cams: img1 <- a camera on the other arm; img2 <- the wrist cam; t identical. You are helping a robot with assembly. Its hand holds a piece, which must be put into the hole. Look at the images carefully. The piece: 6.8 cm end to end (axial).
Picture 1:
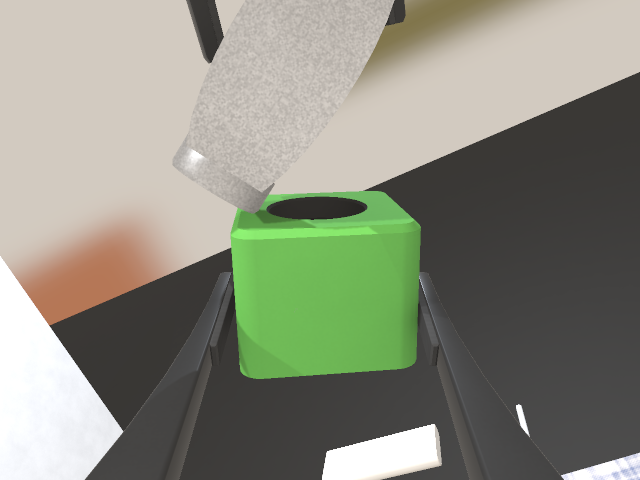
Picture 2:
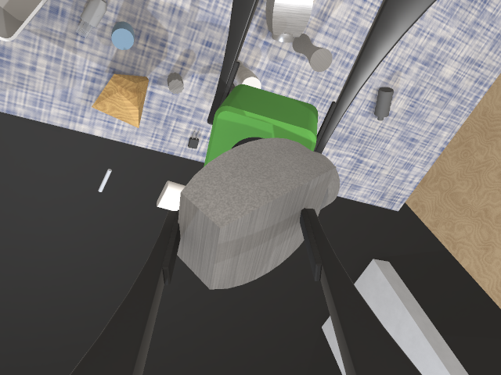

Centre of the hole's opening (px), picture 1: (317, 207)
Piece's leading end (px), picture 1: (214, 188)
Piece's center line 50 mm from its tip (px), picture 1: (316, 24)
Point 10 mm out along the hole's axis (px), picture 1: (316, 172)
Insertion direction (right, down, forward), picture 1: [0.02, 0.96, 0.27]
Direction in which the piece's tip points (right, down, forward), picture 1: [-0.53, 0.84, 0.05]
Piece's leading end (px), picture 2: (316, 177)
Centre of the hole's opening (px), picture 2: (256, 165)
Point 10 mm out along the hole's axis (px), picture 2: (253, 174)
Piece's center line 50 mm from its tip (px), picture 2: (234, 221)
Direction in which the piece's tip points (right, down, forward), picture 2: [0.70, -0.32, 0.63]
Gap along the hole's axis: 0.75 cm
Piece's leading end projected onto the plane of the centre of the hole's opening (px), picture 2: (317, 170)
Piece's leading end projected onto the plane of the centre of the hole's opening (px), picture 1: (216, 216)
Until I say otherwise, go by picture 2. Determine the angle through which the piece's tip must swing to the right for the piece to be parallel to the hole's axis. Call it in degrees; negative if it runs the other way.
-35
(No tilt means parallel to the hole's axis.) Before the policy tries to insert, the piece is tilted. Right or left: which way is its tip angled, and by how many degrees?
Right, 35 degrees
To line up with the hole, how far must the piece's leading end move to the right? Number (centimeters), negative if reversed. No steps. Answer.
-2.80
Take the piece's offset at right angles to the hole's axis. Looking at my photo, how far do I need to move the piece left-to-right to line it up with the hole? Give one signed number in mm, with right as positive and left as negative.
-28.0 mm
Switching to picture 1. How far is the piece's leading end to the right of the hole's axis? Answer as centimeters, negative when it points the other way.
-2.76
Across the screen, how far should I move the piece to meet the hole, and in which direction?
27.6 mm to the right
